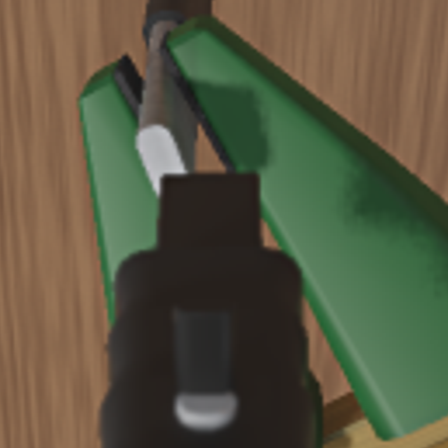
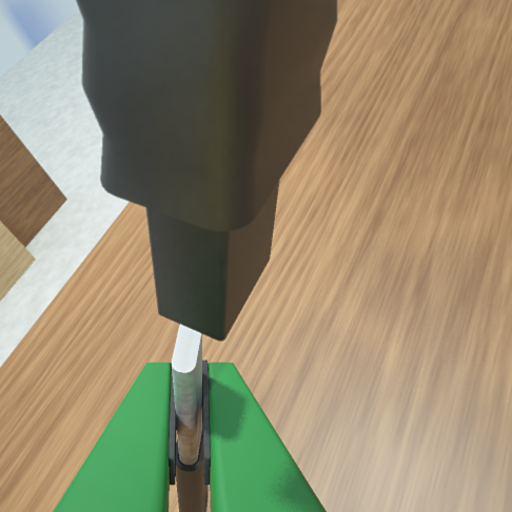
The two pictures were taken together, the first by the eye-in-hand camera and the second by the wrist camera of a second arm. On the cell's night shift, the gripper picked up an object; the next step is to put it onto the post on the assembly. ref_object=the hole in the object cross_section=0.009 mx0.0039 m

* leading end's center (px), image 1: (211, 244)
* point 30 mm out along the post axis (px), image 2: (179, 163)
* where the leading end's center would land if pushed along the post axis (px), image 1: (213, 171)
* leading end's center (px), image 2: (216, 285)
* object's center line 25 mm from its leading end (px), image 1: (209, 416)
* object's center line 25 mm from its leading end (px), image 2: (219, 82)
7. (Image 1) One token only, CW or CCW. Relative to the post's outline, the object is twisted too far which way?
CW
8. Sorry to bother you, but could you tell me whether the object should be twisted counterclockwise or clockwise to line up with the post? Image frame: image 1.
Counterclockwise
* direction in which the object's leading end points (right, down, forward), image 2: [0.03, 0.72, 0.69]
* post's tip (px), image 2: (187, 344)
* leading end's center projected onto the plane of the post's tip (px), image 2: (214, 358)
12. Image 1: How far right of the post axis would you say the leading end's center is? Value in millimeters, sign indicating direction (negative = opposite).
4.2
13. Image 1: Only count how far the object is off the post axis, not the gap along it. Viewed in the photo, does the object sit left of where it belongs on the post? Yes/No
No
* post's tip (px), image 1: (165, 169)
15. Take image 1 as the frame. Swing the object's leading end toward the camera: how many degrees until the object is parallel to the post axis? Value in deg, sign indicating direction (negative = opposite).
-2
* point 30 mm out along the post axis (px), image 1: (150, 334)
